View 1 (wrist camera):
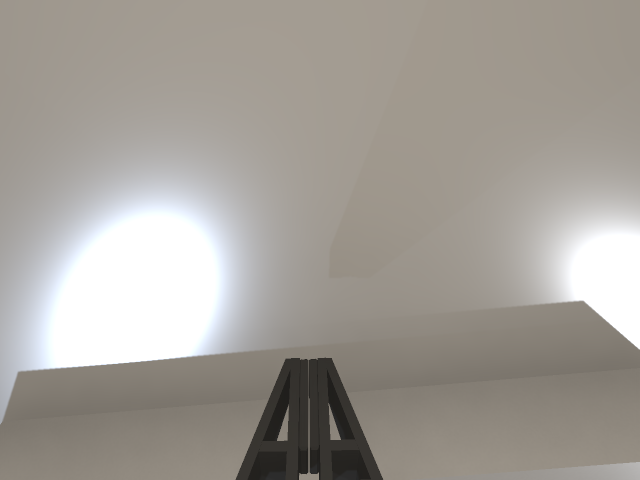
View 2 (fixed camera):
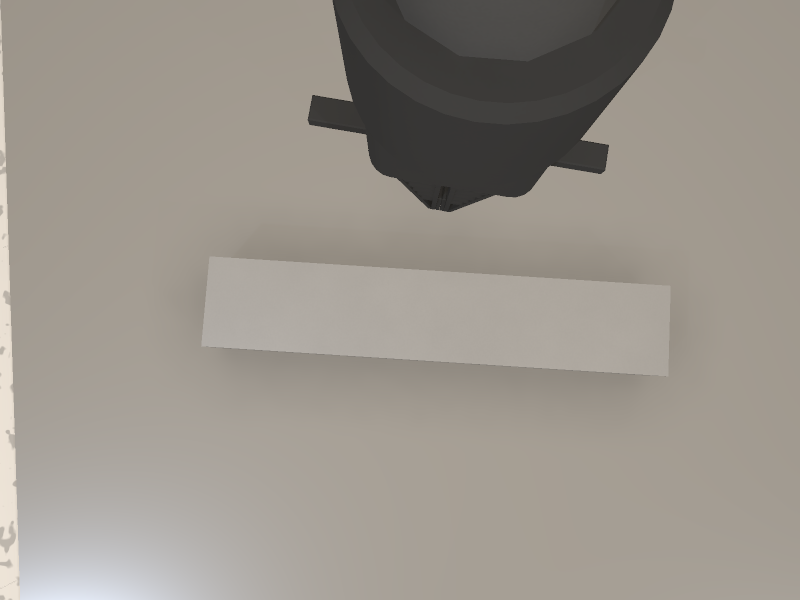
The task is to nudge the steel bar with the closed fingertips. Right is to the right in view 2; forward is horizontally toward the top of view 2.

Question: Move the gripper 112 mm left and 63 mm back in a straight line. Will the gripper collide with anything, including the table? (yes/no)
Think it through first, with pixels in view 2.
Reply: Path of the gripper's tip: (440, 201) to (207, 331)
Height above the table: 20 mm to 20 mm
After 55 mm, a finger hits the steel bar at (354, 266).
Answer: yes
